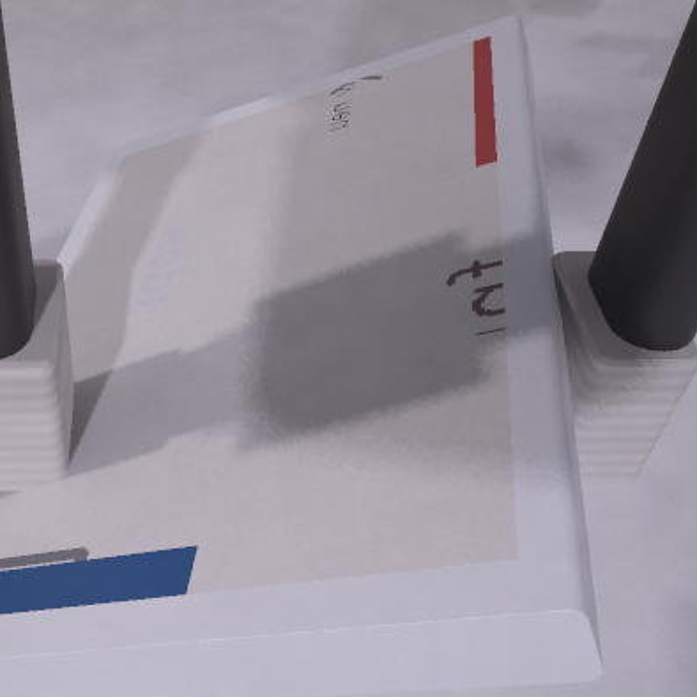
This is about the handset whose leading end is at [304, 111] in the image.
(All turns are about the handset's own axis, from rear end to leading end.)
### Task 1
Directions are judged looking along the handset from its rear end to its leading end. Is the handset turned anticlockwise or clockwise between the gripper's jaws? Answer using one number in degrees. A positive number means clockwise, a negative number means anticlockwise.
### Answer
-24
